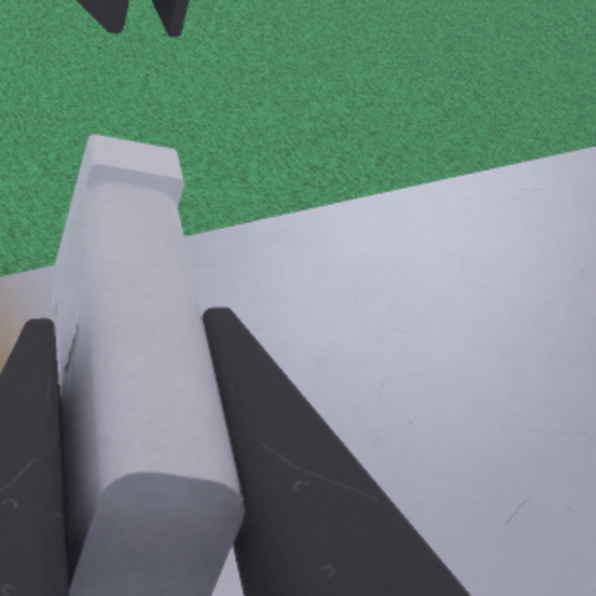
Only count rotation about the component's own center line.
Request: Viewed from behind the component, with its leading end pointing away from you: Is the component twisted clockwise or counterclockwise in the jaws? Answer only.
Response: Clockwise
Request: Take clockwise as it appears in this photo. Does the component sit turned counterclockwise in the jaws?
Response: No
